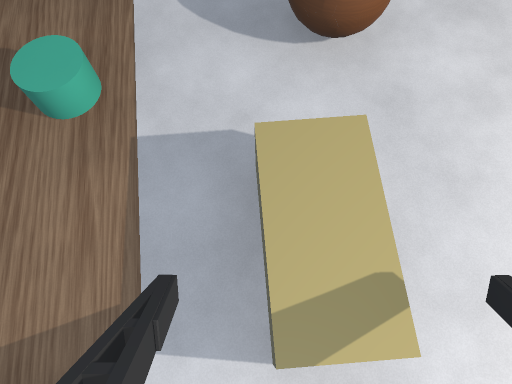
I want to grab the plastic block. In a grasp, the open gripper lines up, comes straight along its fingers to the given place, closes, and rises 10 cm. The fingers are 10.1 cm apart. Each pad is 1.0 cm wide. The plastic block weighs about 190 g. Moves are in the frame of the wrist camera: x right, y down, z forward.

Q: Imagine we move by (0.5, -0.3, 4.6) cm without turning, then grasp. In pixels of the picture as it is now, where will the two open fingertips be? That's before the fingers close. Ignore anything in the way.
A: (209, 255) and (434, 255)

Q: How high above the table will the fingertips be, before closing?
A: 1.7 cm

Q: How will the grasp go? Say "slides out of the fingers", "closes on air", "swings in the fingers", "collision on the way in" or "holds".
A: holds
